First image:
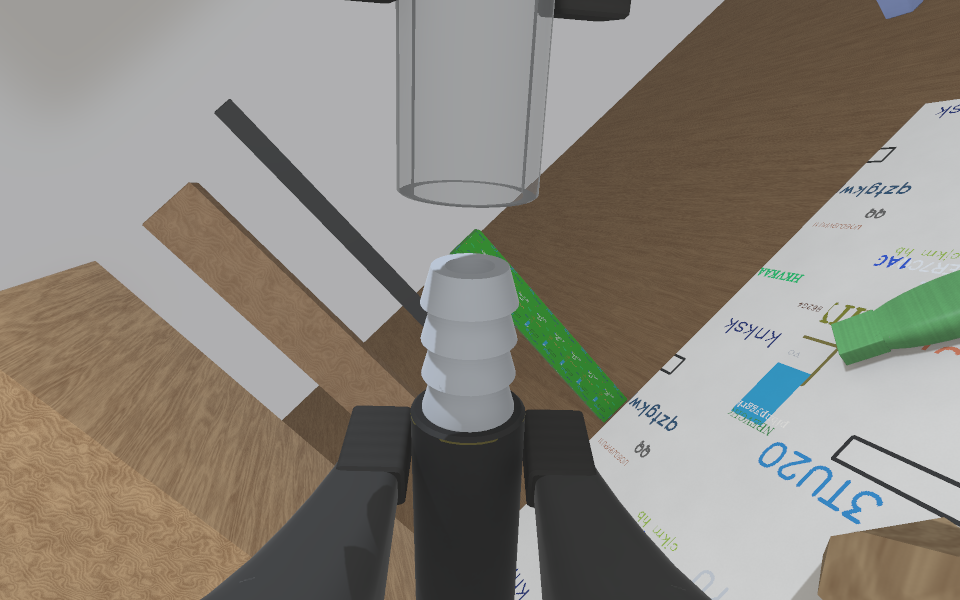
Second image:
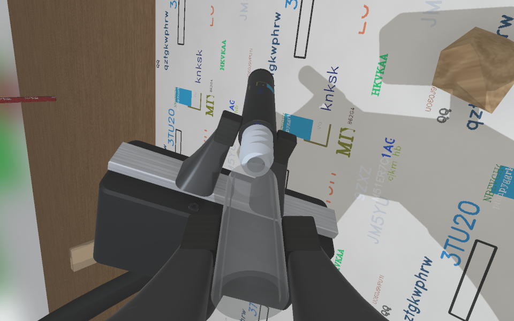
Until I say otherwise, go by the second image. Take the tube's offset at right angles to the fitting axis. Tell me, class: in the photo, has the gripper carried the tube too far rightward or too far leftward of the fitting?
It has carried it too far leftward.
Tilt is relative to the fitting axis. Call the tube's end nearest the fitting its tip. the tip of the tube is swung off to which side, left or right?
left
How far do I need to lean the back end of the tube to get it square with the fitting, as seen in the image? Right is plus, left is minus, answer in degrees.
-2°
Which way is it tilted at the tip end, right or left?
left
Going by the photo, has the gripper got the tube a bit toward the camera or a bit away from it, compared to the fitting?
A bit away from the camera, 1.6 mm.
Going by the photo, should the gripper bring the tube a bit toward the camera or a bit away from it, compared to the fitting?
A bit toward the camera, 1.6 mm.
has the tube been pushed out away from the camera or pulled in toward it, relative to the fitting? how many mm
pushed out away from the camera, 1.6 mm
